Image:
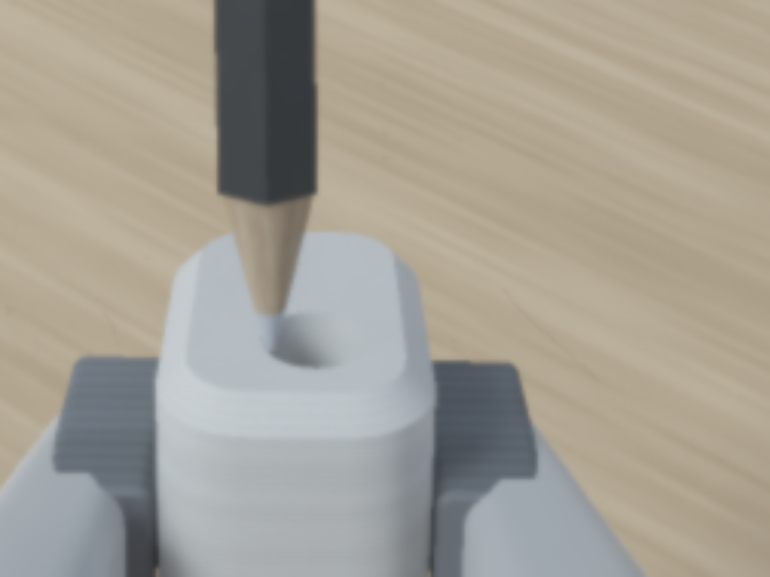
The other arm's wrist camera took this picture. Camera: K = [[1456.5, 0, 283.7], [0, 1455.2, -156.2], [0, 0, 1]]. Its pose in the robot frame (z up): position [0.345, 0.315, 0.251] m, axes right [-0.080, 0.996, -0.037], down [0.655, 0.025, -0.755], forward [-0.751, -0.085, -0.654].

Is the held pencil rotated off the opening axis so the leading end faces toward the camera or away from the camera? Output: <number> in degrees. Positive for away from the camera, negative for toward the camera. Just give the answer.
-0.6

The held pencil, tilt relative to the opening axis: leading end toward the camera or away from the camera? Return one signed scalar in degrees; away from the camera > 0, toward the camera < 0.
-0.6

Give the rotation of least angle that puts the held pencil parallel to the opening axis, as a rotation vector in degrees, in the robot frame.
[-1, 1, -1]

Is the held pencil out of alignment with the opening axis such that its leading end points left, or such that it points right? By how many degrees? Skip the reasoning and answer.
Right, 1.0°

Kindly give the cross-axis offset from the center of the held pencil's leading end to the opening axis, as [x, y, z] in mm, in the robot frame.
[-17.9, 1.6, -10.1]

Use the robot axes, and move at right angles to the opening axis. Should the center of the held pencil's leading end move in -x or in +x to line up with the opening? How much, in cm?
-x, 1.79 cm

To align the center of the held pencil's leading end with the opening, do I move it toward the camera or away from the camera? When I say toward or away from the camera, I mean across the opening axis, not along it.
Away

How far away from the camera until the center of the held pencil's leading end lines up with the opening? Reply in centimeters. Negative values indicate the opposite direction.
+2.04

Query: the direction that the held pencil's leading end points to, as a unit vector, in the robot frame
[0.50, 0.02, -0.87]

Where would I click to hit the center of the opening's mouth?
[314, 339]

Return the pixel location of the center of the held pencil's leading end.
[270, 347]

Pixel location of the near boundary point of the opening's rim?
[315, 368]

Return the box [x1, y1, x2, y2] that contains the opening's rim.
[262, 312, 367, 368]

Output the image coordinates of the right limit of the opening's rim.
[367, 340]

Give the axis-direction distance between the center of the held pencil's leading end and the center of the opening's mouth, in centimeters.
1.13 cm

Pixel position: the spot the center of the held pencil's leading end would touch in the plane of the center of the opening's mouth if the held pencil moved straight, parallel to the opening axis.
[269, 501]
